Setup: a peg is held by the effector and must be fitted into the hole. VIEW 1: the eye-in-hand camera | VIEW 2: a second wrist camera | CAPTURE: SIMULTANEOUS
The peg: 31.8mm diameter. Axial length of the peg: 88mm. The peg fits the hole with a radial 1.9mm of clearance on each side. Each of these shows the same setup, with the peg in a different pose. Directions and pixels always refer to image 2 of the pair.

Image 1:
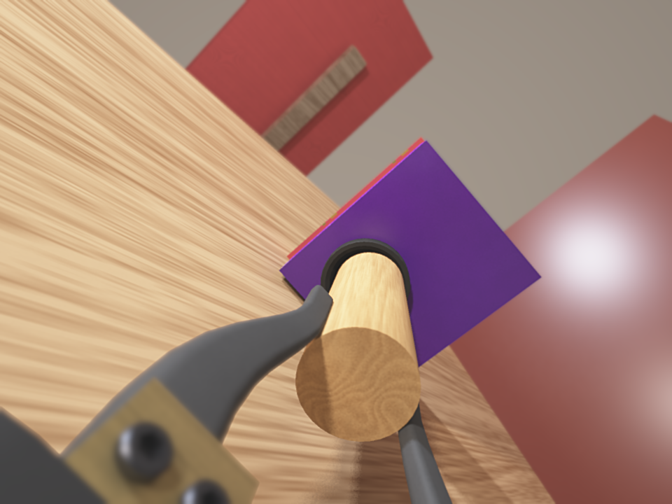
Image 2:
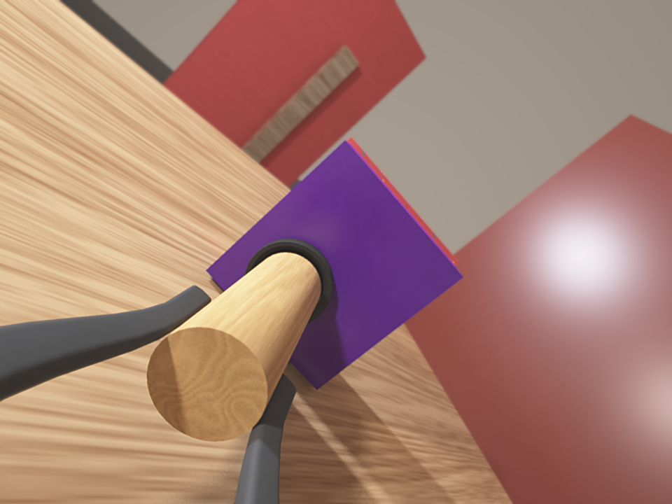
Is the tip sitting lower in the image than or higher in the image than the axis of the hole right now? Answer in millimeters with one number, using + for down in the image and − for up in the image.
-2.8

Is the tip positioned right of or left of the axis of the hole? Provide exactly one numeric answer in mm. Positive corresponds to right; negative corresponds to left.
+2.6
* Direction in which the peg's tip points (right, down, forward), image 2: [0.11, -0.20, 0.97]

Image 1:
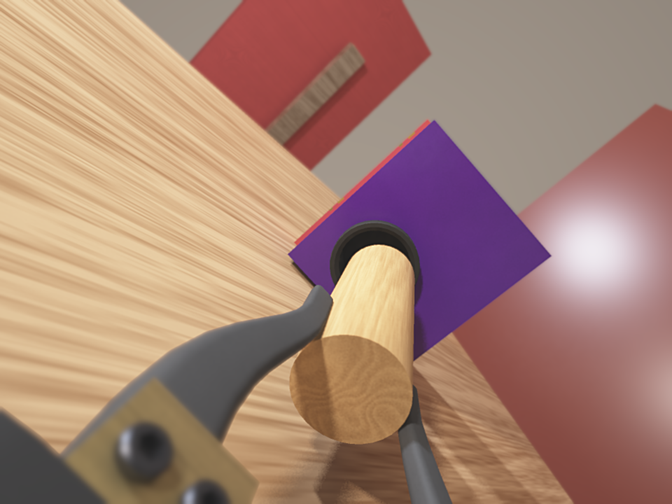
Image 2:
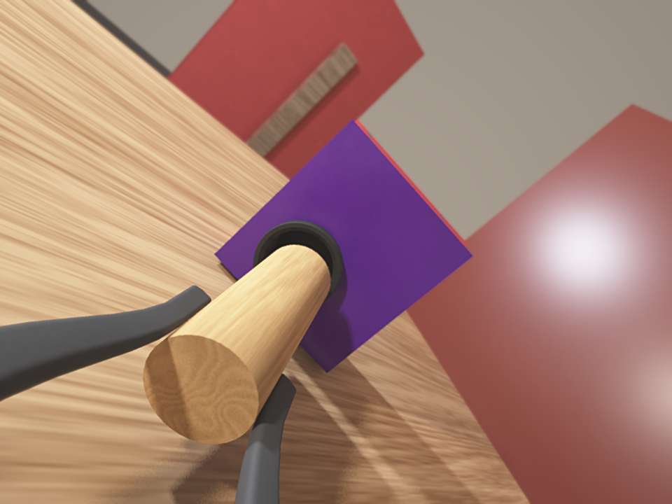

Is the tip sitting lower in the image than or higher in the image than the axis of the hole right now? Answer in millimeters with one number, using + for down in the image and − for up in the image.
+2.3

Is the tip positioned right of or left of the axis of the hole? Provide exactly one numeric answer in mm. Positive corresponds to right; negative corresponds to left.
+2.8
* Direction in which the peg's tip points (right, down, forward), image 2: [0.18, -0.26, 0.95]

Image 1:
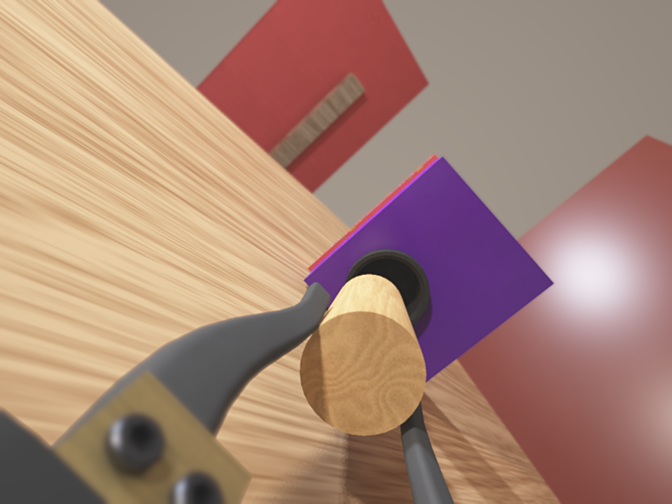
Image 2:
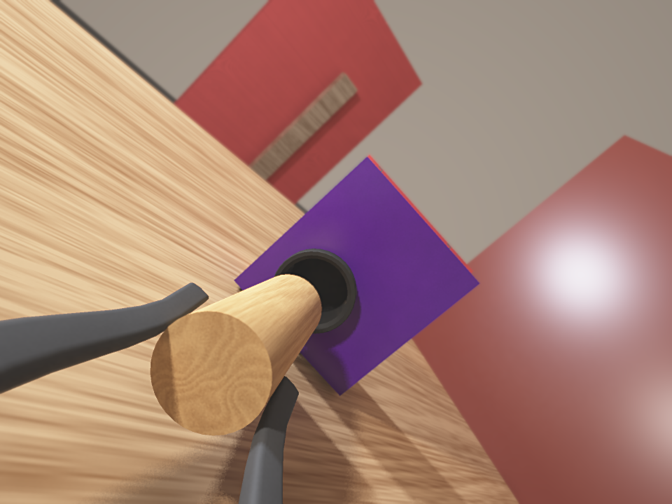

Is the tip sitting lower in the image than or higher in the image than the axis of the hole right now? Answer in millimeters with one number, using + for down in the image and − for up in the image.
+2.1

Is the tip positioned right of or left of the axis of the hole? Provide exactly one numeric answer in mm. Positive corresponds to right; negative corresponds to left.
-8.2
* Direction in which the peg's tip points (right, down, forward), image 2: [0.10, -0.05, 0.99]

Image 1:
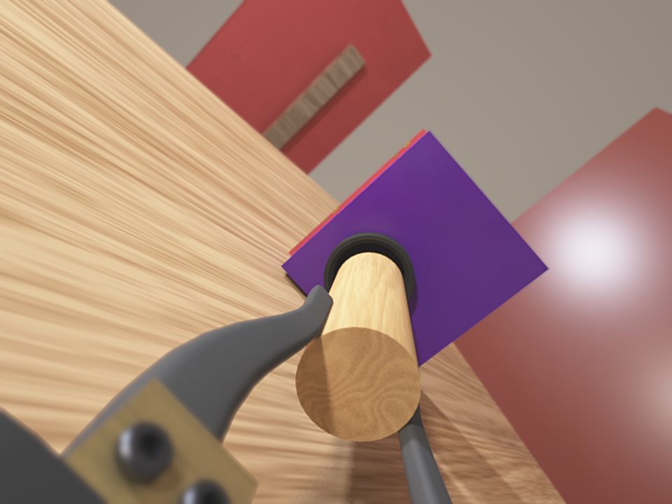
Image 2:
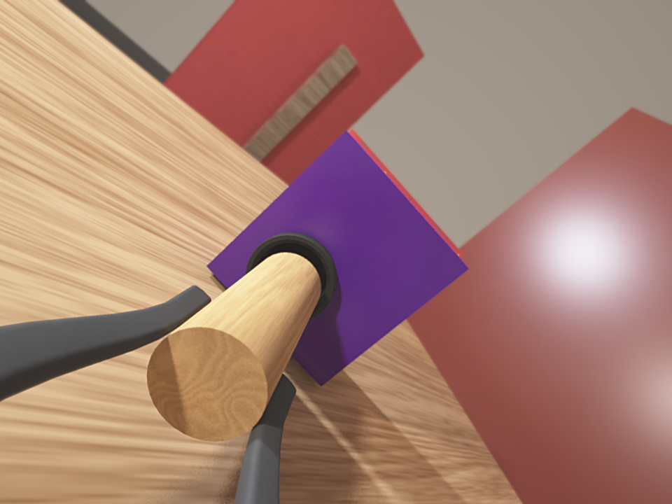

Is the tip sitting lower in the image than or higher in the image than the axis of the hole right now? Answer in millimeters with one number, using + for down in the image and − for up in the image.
+0.9

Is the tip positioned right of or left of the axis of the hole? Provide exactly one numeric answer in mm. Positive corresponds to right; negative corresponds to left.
+0.7
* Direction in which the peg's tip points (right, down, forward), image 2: [0.11, -0.20, 0.97]

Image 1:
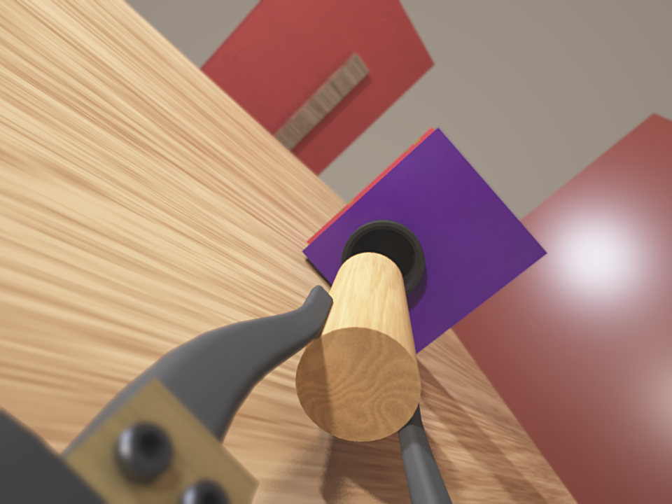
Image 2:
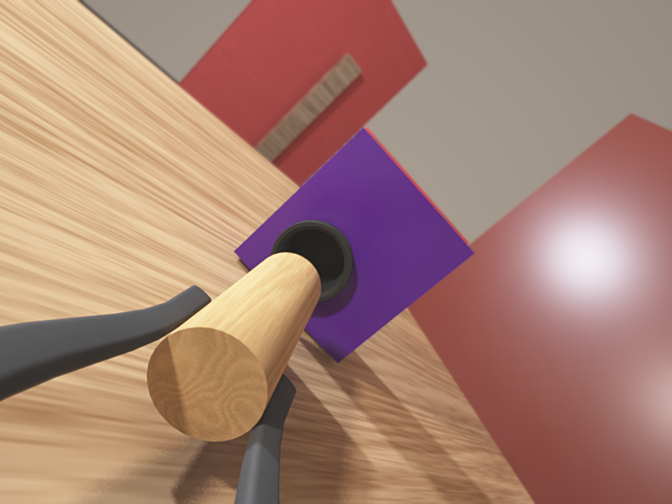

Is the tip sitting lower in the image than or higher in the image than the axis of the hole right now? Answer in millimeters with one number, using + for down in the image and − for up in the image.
+5.0

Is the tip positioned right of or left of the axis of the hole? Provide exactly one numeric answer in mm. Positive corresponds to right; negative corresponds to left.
-5.7
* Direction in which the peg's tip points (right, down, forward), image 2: [0.11, -0.20, 0.97]
